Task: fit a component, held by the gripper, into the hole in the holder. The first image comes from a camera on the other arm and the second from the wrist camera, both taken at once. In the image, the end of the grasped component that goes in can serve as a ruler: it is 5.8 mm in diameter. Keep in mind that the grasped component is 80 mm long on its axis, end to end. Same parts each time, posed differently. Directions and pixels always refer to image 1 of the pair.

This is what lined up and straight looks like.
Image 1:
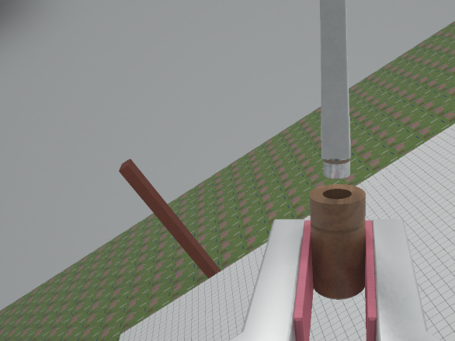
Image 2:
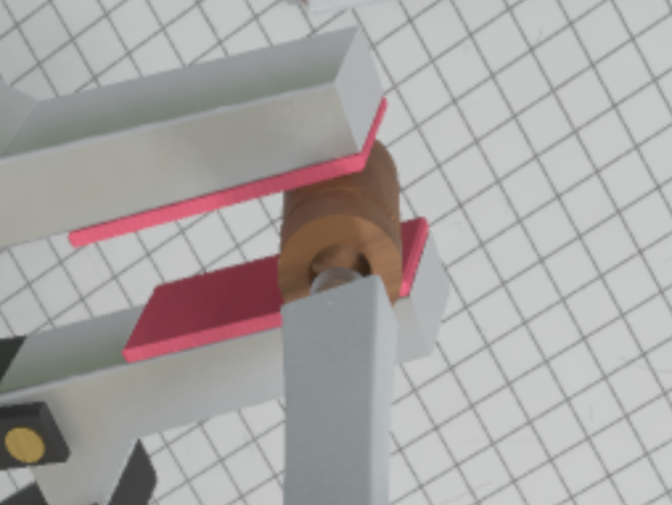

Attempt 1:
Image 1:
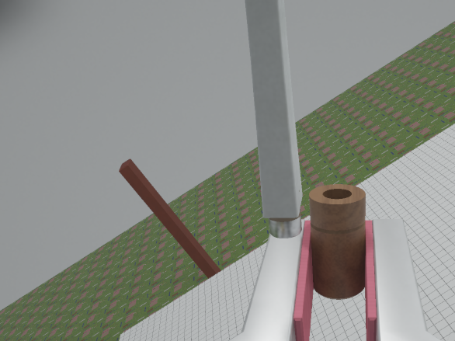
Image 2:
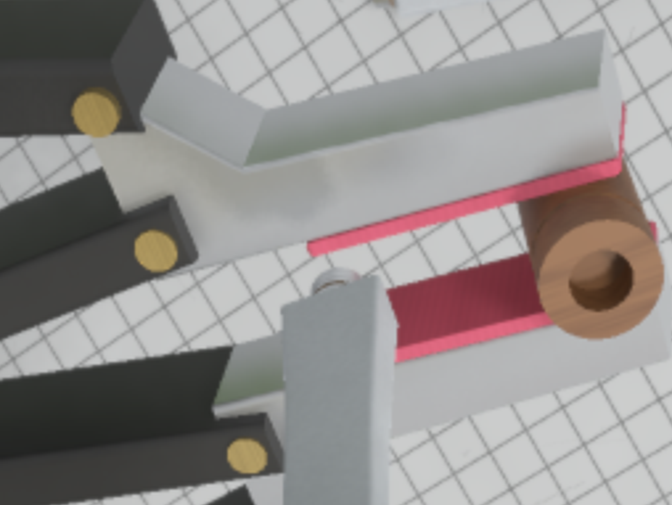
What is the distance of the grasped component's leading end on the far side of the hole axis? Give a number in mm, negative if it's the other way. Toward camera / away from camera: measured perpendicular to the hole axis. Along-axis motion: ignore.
-23.7
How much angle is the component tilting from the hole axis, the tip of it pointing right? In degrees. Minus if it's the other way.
1
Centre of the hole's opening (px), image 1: [337, 193]
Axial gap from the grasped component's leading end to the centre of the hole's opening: 2.1 mm
